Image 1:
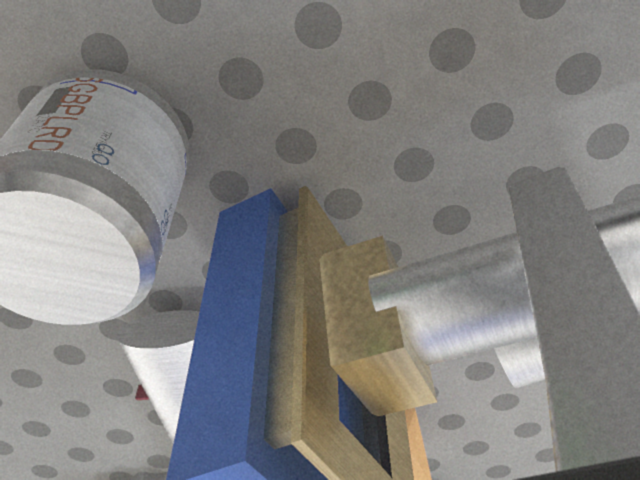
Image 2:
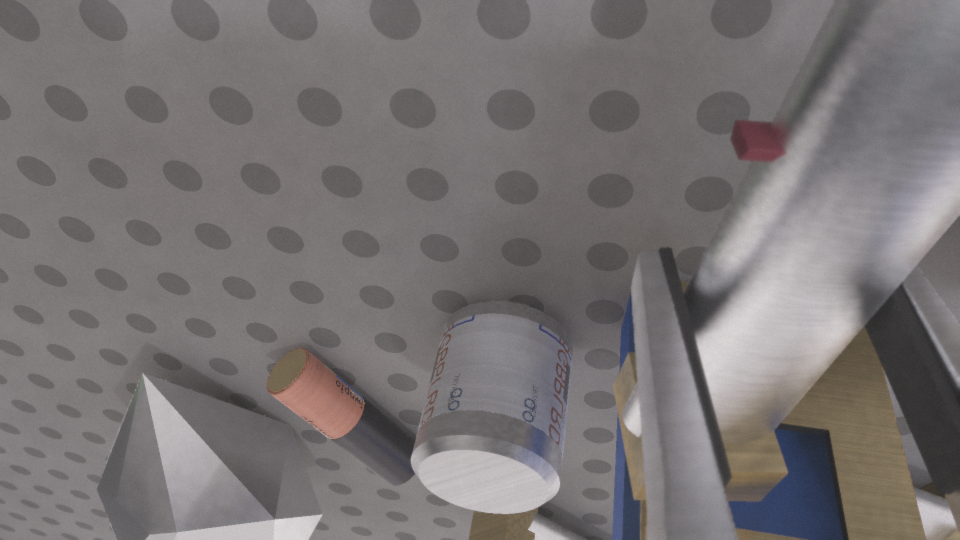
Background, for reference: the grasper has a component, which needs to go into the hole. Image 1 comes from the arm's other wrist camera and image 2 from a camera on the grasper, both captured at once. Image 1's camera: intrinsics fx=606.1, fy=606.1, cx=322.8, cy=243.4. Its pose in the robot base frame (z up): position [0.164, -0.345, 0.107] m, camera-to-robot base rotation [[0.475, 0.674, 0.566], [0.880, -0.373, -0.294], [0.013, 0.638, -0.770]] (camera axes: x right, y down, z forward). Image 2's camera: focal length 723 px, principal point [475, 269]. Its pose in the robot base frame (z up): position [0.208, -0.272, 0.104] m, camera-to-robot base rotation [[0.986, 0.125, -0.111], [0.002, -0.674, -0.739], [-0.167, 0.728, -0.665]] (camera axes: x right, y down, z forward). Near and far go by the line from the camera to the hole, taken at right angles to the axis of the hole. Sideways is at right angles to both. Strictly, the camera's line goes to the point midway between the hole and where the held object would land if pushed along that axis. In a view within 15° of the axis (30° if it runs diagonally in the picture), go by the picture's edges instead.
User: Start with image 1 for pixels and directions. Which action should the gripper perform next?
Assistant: Tilt the component's rear end 4 degrees toward the top of the picture and 5 degrees nearer to the camera, pivoting on its tip. Twist it 12 degrees clockwise, as seen from its rear end. Shift the component 11 mm toward the bottom of the picture and 12 mm further from the camera. Then slide it straight in.

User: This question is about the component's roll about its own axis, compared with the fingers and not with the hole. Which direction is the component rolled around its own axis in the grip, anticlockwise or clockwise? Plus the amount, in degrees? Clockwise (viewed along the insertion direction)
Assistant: 0 degrees
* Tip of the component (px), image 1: [345, 337]
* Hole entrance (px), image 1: [363, 400]
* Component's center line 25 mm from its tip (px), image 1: [501, 294]
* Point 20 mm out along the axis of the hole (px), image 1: [471, 364]
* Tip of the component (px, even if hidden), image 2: [681, 443]
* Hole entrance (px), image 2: [774, 475]
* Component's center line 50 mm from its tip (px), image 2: [831, 223]
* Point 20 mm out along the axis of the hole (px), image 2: [818, 409]
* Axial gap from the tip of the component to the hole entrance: 5 mm
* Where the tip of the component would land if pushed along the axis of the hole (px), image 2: [675, 457]
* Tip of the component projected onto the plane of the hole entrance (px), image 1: [320, 346]
